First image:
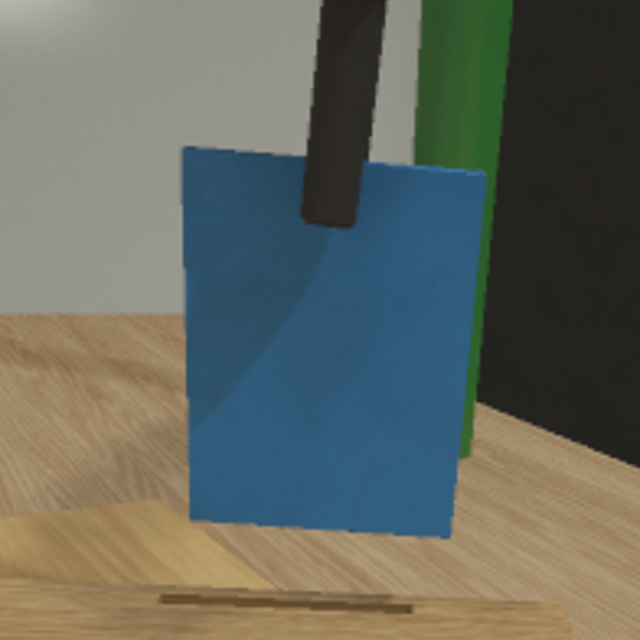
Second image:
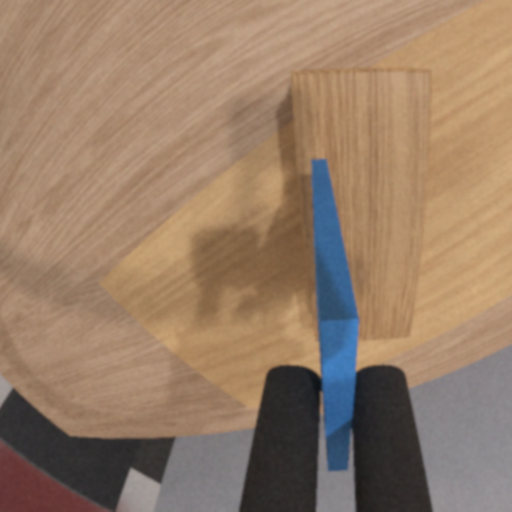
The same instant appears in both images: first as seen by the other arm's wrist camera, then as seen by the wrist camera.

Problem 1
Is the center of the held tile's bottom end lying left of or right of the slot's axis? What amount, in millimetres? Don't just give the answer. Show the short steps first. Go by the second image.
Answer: Leading end at x=320, y=233, slot at x=323, y=226
Gap along the axis ≈ 22.2 mm
Pushed straight in, it lands at x=322, y=210
Its miss has a component of 1.8 px left
Scale that way ≈ 2.05 px/mm
Offset = 1.8 / 2.05 = 0.9 mm
Answer: Left, 0.9 mm
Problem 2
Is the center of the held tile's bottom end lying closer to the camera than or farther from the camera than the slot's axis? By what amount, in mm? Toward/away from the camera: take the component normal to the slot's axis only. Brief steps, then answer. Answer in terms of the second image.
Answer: The second image: leading end at x=320, y=233, slot at x=323, y=226
The first image: leading end at x=322, y=525, slot at x=287, y=604
Let g be the gap along the axis, d the offset away from the second image's camera, and s the offset to the right in the second image
s ≈ -0.9 mm
In the second image it looks 3.2 mm out along the axis: 0.47 g + 0.88 d + 0.01 s = 3.2
In the first image it looks 20.0 mm out along the axis: 0.91 g + 0.08 d - 0.4 s = 20.0
Solving: g = 22.3 mm, d = -8.3 mm
Answer: Closer, 8.3 mm
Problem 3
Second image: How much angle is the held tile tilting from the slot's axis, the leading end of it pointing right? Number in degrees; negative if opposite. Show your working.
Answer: Leading end at x=320, y=233
50 mm back along its center line: x=327, y=314
If it were straight, that would be at x=314, y=315
The difference has a component of 13.2 px right
At about 3.39 px/mm, that's 13.2 / 3.39 = 3.9 mm
Its back end leans asin(3.9 / 50) = 4° that way, so its leading end points left
Answer: -4
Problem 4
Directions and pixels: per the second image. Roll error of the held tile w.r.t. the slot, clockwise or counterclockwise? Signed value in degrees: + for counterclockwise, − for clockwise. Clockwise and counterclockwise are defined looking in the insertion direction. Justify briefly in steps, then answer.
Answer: Across its leading end, its midline runs from x=313, y=233 to x=327, y=233
Matched to the slot, that would run from x=313, y=233 to x=327, y=232
So it's rolled about 2° clockwise
Answer: -2
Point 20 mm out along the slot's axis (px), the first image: x=288, y=531
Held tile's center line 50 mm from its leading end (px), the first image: x=329, y=328
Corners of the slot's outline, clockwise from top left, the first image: x=161, y=593, x=412, y=604, x=413, y=614, x=156, y=603
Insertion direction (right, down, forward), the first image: [-0.07, 0.93, 0.36]
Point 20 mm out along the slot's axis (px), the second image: x=321, y=247
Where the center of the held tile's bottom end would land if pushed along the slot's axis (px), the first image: x=319, y=605
